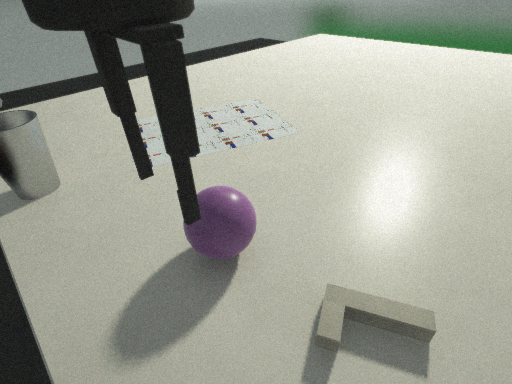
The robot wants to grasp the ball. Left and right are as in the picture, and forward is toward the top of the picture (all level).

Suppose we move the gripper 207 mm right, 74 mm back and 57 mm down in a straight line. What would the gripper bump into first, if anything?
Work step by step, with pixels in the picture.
Path of the gripper's tip: (167, 196) to (447, 314)
Height above the table: 95 mm to 38 mm
Nothing is in the way.
Answer: Nothing
